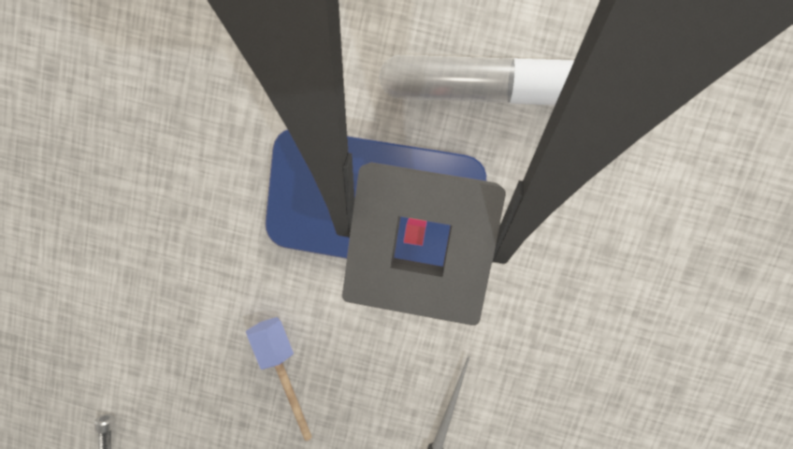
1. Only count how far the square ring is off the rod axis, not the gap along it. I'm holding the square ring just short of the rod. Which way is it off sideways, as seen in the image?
Right.
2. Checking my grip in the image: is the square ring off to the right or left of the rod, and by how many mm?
Right, 2.8 mm
